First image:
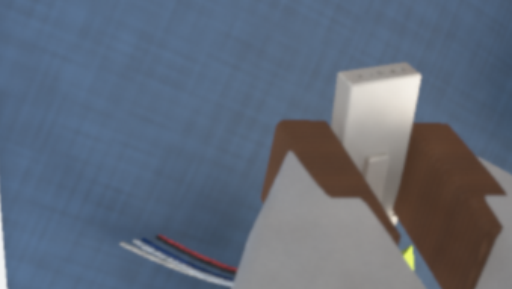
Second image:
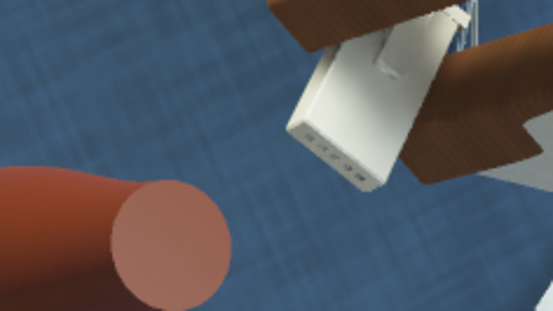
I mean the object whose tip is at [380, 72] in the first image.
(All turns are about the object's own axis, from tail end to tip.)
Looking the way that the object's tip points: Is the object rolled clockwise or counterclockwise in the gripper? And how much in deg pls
8° clockwise
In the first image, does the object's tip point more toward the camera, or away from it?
Toward
